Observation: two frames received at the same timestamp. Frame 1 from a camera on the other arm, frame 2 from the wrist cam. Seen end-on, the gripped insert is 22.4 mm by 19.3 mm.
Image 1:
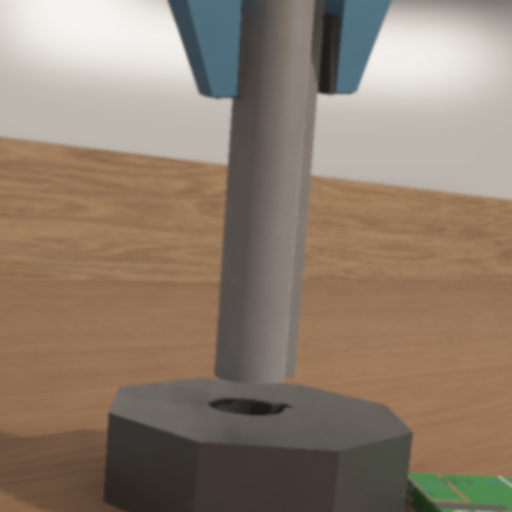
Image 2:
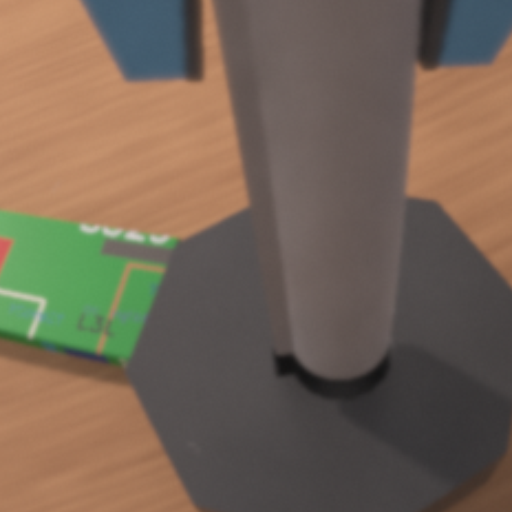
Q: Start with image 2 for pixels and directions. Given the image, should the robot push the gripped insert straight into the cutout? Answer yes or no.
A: Yes. It's lined up and straight, so guide it straight in.
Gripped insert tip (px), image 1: (249, 376)
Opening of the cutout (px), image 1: (246, 406)
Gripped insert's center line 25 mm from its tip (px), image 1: (255, 285)
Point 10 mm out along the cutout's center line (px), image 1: (249, 370)
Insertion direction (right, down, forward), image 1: [-0.07, 0.98, 0.16]
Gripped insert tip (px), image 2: (340, 333)
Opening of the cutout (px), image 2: (341, 352)
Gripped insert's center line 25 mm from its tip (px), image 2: (339, 268)
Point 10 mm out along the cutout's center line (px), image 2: (340, 331)
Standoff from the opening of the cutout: 8 mm
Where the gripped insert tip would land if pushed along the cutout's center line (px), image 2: (341, 350)
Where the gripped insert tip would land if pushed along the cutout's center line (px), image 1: (246, 406)

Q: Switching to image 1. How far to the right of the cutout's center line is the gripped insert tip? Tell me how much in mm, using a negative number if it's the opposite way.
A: 0
